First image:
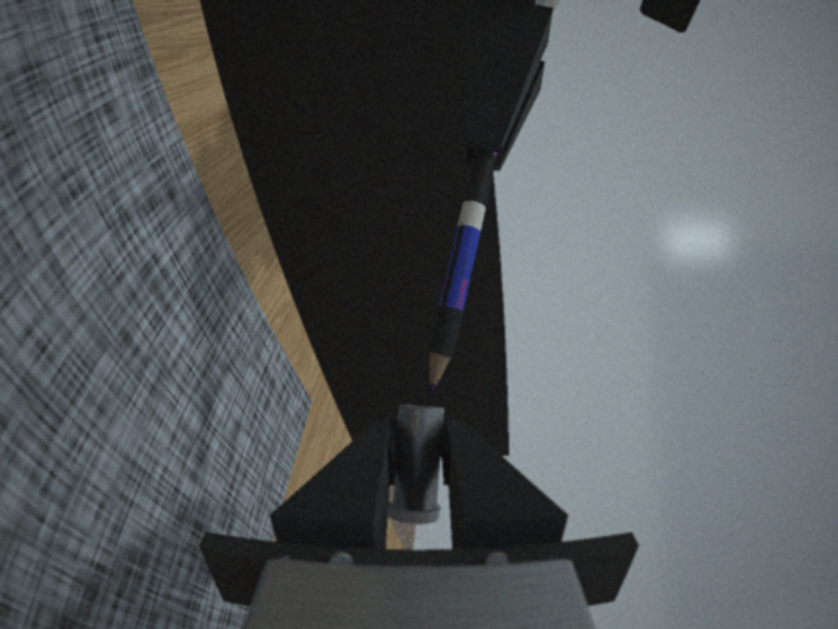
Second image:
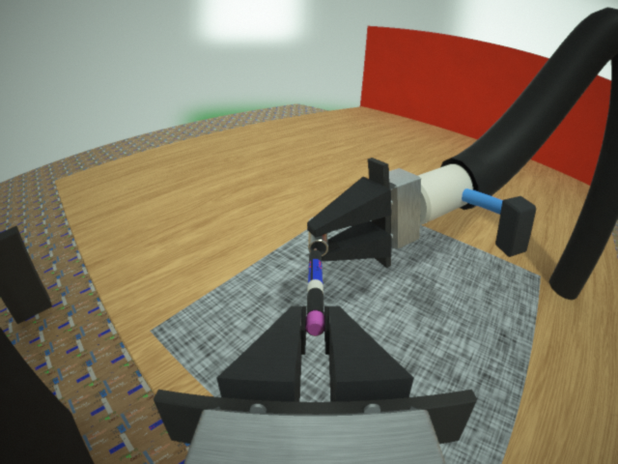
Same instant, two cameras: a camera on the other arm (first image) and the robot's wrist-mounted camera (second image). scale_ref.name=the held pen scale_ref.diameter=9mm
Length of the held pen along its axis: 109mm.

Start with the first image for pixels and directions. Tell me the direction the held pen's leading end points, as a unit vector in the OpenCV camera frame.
[-0.23, 0.96, -0.14]

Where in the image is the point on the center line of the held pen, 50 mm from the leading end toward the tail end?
[461, 263]

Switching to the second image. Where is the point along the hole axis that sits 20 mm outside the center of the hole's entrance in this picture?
[318, 262]

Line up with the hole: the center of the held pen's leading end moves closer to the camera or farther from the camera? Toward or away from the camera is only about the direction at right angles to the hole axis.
farther

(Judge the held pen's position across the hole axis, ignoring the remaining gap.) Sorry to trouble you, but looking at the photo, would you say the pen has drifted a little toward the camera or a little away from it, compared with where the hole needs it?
toward

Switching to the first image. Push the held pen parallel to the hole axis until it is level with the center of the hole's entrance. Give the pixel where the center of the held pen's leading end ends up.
[429, 406]

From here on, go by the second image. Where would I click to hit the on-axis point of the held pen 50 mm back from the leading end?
[315, 276]

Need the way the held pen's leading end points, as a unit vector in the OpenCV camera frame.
[0.02, -0.30, 0.95]

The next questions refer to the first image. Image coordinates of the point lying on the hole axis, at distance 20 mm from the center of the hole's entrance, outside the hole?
[425, 351]

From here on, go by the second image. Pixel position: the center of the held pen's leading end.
[315, 248]

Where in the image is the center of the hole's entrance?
[318, 248]

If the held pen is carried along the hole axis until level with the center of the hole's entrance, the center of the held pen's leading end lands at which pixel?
[315, 245]

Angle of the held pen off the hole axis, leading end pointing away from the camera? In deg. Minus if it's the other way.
10

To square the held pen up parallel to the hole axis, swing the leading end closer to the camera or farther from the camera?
closer

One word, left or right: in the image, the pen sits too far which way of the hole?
left

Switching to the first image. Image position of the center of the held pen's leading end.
[430, 393]

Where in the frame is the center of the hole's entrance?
[421, 406]
